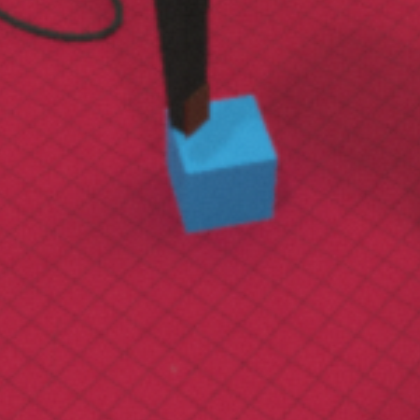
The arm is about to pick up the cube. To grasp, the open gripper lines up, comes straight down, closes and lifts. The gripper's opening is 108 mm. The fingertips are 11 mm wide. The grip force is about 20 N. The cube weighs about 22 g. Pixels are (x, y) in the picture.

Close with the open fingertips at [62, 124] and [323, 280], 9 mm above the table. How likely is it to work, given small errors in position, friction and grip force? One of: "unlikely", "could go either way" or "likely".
unlikely
